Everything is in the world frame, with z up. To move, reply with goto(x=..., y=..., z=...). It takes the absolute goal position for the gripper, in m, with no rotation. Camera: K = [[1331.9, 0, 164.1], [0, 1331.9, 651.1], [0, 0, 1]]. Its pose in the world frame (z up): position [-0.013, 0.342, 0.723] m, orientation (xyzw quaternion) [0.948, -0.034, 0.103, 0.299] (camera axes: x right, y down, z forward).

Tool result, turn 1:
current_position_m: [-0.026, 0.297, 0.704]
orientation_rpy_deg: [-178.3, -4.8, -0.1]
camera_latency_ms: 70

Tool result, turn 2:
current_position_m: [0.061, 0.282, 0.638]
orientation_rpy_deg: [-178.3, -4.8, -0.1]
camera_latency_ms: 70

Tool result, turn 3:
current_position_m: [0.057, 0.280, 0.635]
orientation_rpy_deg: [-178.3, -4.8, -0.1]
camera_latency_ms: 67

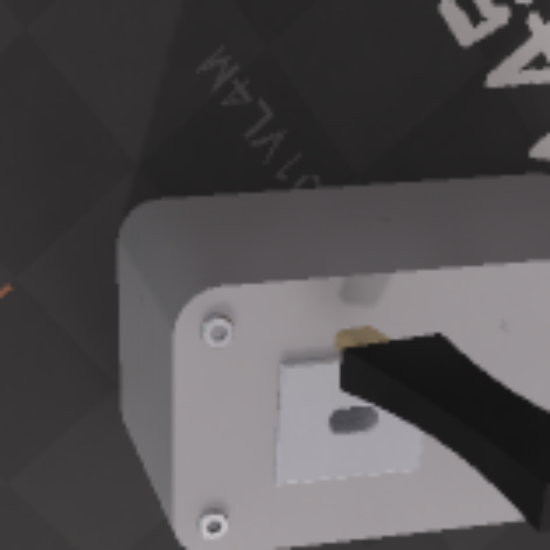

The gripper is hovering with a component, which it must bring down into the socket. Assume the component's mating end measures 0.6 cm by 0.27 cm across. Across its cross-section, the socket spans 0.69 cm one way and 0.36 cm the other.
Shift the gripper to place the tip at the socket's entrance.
goto(x=0.059, y=0.268, z=0.633)
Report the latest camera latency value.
67 ms
